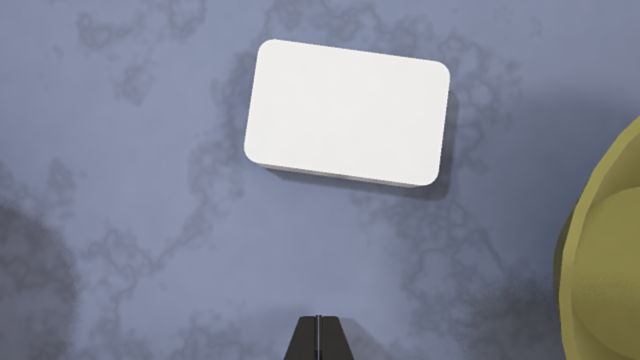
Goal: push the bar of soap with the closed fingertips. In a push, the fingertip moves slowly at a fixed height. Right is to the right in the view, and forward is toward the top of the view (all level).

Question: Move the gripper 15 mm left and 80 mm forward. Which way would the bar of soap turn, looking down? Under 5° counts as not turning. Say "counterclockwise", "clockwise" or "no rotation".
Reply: clockwise

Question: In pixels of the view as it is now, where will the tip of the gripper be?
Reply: (282, 126)
